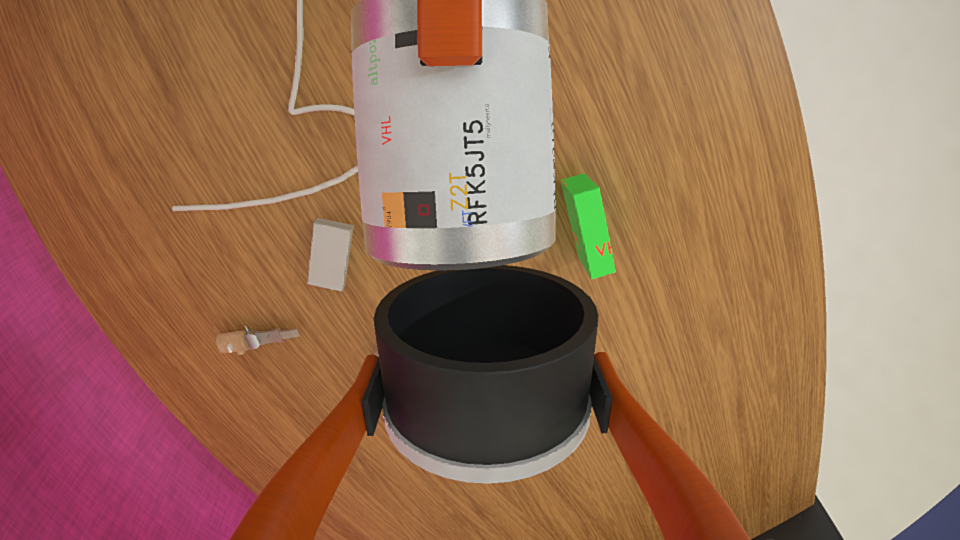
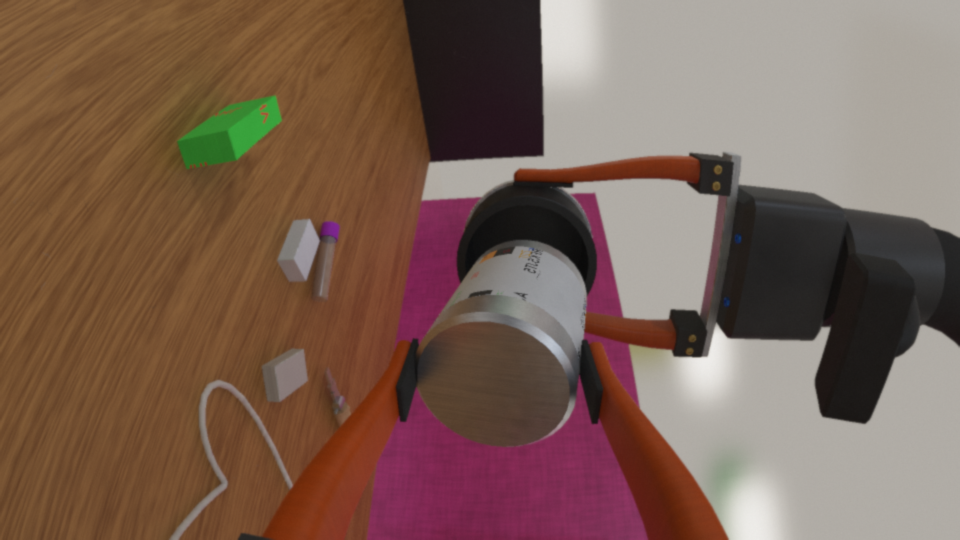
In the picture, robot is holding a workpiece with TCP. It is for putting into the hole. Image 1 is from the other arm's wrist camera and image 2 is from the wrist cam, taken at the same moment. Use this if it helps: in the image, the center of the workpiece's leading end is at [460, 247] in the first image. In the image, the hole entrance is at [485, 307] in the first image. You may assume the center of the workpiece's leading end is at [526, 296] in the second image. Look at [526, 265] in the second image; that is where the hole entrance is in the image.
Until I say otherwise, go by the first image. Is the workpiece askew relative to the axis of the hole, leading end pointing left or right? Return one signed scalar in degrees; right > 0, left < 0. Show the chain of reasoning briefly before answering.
Leading end at [460, 247]
30 mm back along its center line: [454, 139]
If it were straight, that would be at [457, 140]
The difference has a component of 2.9 px left
At about 3.73 px/mm, that's 2.9 / 3.73 = 0.8 mm
Its rear end leans asin(0.8 / 30) = 2° that way, so its leading end points right
Answer: 2

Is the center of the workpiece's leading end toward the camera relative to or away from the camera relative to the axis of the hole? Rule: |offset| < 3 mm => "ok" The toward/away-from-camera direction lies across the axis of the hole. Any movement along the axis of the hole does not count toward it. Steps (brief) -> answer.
The first image: leading end at [460, 247], hole at [485, 307]
The second image: leading end at [526, 296], hole at [526, 265]
Let g be the gap along the axis, d the offset away from the first image's camera, and s the offset to the right in the first image
s ≈ -7.0 mm
In the first image it looks 17.0 mm out along the axis: 0.88 g + 0.47 d + 0.01 s = 17.0
In the second image it looks 0.3 mm across the axis (right is positive): -1.0 d - 0.04 s = 0.3
Solving: g = 19.4 mm, d = 0.0 mm
Answer: ok

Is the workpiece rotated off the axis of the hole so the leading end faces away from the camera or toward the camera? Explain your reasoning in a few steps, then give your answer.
Leading end at [460, 247]
30 mm back along its center line: [454, 139]
If it were straight, that would be at [457, 140]
The difference has a component of 2.0 px away from the camera
At about 0.48 px/mm, that's 2.0 / 0.48 = 4.2 mm
Its rear end leans asin(4.2 / 30) = 8° that way, so its leading end points toward the camera
Answer: toward

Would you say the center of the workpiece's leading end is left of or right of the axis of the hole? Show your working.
Leading end at [460, 247], hole at [485, 307]
Gap along the axis ≈ 19.3 mm
Pushed straight in, it lands at [462, 307]
Its miss has a component of 23.3 px left
Scale that way ≈ 3.35 px/mm
Offset = 23.3 / 3.35 = 7.0 mm
Answer: left

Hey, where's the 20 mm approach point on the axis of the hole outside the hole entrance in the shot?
[485, 244]

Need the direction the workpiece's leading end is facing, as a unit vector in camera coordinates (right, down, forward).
[0.05, 0.96, 0.26]

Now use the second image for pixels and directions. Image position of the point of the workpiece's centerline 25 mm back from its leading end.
[516, 323]

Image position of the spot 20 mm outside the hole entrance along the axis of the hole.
[526, 282]

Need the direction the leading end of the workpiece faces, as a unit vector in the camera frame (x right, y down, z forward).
[0.24, -0.38, 0.89]

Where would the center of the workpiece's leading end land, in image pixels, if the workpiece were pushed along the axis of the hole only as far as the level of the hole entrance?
[526, 279]

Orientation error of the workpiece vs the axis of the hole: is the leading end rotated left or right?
right

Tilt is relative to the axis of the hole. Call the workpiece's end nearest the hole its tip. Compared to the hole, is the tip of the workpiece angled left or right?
Right.
